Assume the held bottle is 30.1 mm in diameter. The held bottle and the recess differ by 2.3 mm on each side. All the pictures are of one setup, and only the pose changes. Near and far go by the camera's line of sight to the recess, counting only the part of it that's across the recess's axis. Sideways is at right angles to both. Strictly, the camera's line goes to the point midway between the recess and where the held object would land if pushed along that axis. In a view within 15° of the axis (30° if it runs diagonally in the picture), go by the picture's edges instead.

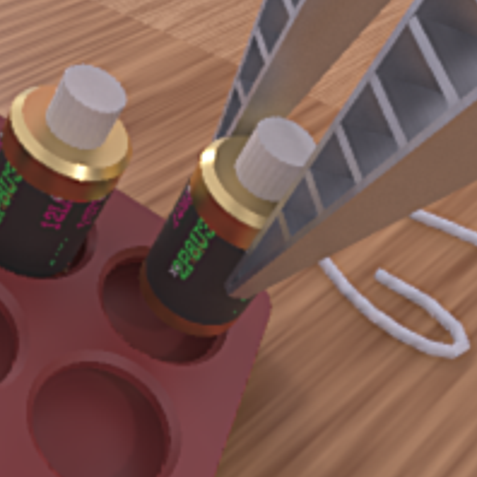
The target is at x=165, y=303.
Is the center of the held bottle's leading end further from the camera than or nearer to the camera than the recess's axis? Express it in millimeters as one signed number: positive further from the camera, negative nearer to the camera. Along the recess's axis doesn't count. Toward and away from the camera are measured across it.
7.3

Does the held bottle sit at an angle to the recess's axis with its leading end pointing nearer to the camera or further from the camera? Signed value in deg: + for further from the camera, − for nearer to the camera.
3
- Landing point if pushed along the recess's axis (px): x=186, y=296

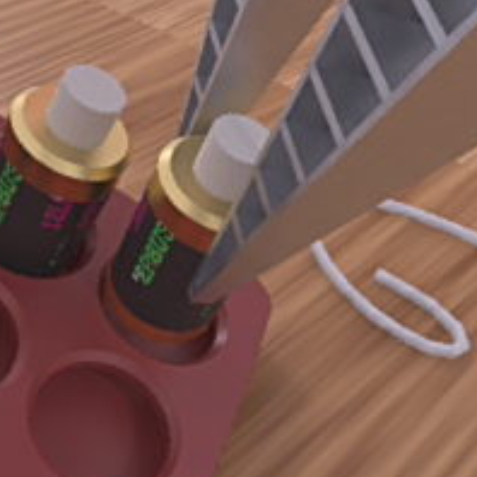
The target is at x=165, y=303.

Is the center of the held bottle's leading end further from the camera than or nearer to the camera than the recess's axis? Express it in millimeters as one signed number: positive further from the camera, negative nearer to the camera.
-1.9

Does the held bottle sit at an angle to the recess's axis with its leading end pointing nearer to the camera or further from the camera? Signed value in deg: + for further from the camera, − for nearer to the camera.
4
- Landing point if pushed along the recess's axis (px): x=155, y=302

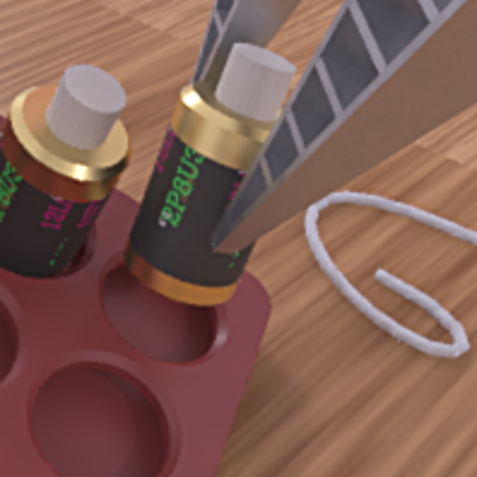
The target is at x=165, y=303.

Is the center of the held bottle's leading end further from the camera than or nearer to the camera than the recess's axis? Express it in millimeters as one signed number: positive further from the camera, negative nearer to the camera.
-1.8

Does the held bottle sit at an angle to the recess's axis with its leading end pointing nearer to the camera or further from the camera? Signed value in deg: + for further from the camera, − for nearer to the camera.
-14
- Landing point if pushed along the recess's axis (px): x=156, y=302

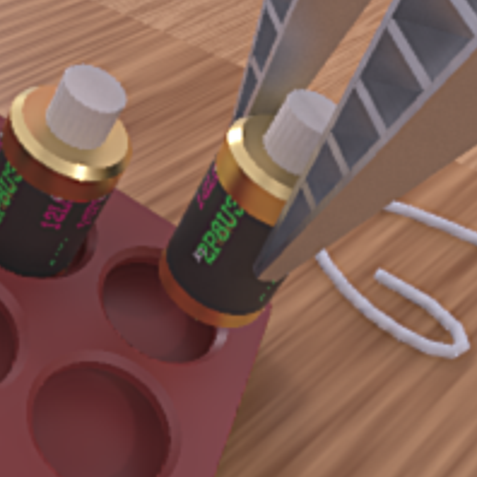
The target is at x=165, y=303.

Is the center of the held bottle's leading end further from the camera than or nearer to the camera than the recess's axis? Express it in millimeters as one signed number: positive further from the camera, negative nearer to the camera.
4.1

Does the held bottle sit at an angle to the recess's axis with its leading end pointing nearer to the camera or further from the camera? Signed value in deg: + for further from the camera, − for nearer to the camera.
0
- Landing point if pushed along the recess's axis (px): x=190, y=309

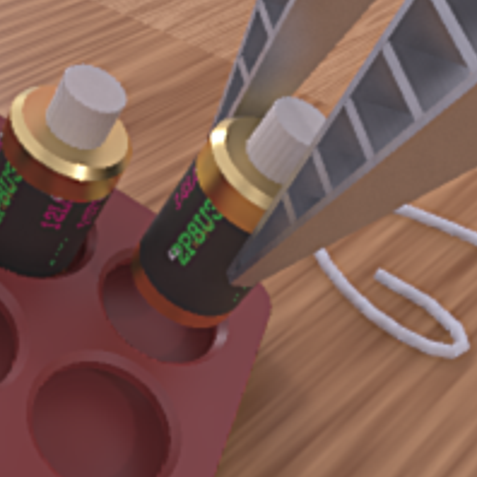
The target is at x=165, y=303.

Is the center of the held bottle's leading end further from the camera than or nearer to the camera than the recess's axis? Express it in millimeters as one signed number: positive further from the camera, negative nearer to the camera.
0.0

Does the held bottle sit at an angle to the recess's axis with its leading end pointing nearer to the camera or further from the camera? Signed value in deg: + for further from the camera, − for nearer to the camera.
0
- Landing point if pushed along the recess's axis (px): x=165, y=303

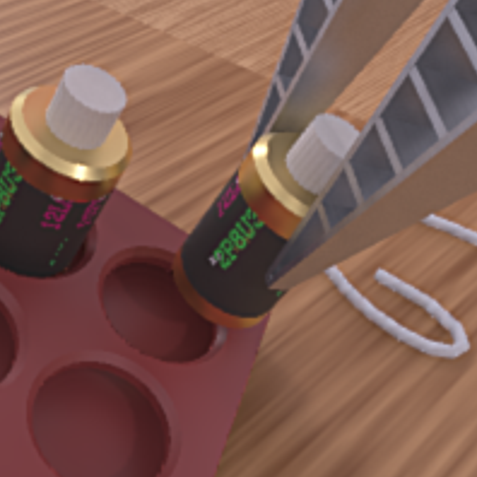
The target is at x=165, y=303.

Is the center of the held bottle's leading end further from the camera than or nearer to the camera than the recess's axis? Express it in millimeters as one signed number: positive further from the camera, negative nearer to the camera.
13.7

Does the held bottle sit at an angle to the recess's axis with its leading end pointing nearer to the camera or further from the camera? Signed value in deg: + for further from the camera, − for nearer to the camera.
0
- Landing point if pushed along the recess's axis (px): x=211, y=295

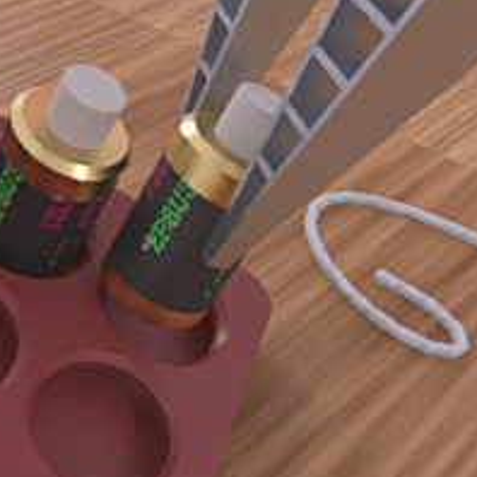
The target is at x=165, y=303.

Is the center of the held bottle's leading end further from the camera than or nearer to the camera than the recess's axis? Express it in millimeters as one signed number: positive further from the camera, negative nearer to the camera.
-4.3

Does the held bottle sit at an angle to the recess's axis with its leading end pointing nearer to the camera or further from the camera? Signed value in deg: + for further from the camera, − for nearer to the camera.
-13
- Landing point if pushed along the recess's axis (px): x=143, y=301
